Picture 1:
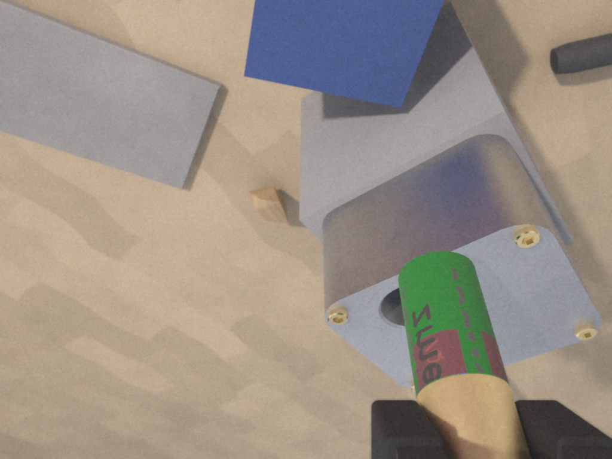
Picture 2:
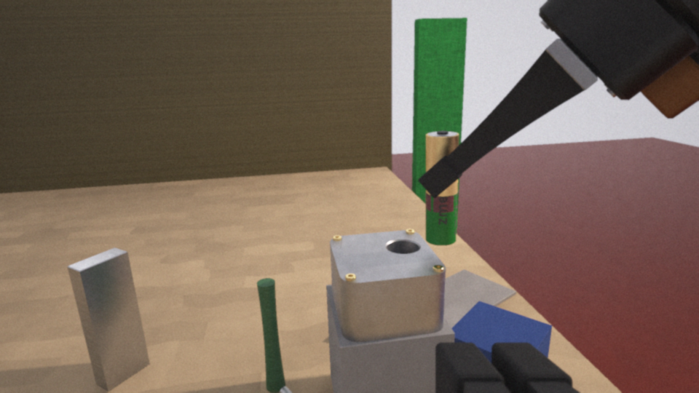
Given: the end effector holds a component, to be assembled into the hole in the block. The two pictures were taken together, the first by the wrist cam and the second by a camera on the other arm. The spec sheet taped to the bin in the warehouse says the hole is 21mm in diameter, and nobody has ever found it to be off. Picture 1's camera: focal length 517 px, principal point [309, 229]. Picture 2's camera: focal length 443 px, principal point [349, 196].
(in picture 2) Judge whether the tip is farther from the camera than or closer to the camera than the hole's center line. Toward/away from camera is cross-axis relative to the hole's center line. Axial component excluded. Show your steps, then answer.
Picture 2: tip at [440, 240], hole at [402, 246]
Picture 1: tip at [436, 275], hole at [418, 307]
Let g be the gap along the axis, d the offset away from picture 2's camera, and s the offset to the right in picture 2
s ≈ 23.2 mm
In picture 2 it looks 4.3 mm out along the axis: 0.91 g + 0.41 d - 0.02 s = 4.3
In picture 1 it looks 5.5 mm across the axis (right is positive): -1.0 d - 0.05 s = 5.5
Solving: g = 8.2 mm, d = -6.7 mm
Answer: Closer
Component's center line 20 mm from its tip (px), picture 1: [452, 348]
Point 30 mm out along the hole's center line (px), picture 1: [436, 408]
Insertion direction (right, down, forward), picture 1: [0.00, -0.71, 0.71]
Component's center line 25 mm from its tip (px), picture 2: [441, 201]
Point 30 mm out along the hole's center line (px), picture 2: [403, 201]
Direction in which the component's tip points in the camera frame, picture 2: [0.05, 0.95, 0.30]
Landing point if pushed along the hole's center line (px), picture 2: [440, 252]
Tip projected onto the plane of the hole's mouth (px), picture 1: [430, 250]
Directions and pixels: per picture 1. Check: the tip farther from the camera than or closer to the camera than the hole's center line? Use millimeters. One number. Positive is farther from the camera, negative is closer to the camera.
-23.4
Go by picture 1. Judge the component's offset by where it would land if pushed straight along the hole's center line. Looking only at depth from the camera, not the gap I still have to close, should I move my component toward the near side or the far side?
Toward the far side.
